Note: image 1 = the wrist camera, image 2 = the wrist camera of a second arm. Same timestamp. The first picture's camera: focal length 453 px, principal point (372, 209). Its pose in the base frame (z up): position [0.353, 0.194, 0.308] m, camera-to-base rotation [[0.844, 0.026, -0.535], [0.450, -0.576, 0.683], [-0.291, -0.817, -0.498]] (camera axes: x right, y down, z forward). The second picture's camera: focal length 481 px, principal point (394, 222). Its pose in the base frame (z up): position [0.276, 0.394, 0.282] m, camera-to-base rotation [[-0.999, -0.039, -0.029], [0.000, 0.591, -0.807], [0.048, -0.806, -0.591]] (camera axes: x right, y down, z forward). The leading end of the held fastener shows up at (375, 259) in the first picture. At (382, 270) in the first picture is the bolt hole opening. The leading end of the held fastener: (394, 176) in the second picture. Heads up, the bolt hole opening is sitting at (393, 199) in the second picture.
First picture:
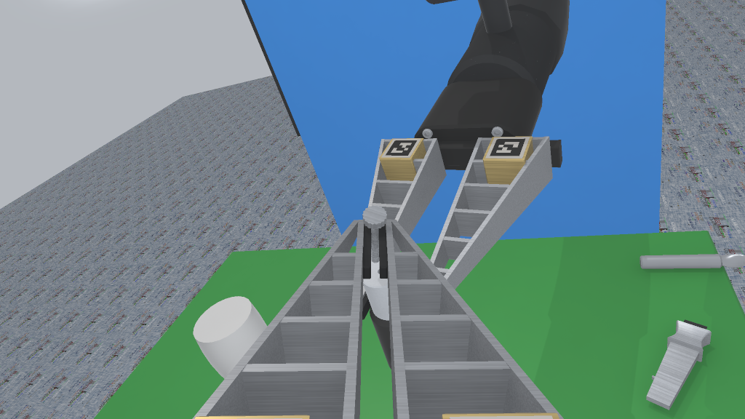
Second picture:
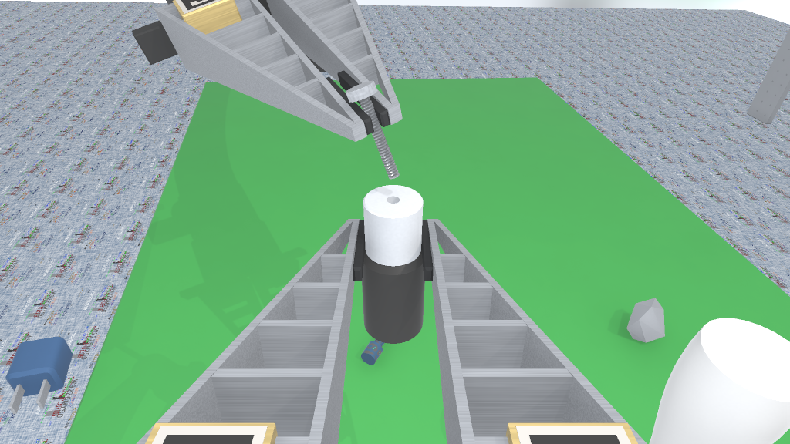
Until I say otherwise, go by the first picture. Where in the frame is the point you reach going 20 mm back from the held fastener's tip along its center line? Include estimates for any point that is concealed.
(374, 222)
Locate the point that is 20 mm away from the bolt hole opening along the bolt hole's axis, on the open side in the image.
(367, 224)
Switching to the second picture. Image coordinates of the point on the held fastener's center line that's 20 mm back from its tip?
(365, 102)
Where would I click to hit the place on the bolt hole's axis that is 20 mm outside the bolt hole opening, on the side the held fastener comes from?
(393, 128)
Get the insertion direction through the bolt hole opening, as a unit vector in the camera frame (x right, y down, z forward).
[0.00, 0.81, 0.58]
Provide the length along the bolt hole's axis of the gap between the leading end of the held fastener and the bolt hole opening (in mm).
6.3 mm
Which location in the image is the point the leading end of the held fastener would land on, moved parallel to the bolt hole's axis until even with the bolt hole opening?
(394, 197)
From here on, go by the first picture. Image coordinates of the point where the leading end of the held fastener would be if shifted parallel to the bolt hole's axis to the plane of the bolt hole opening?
(380, 273)
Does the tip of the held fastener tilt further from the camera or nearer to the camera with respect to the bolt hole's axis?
Further
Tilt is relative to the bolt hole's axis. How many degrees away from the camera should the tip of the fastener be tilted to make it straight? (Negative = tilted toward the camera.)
-20°
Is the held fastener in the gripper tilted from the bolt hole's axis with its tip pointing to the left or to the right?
Left
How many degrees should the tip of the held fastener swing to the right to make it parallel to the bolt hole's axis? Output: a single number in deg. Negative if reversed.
10
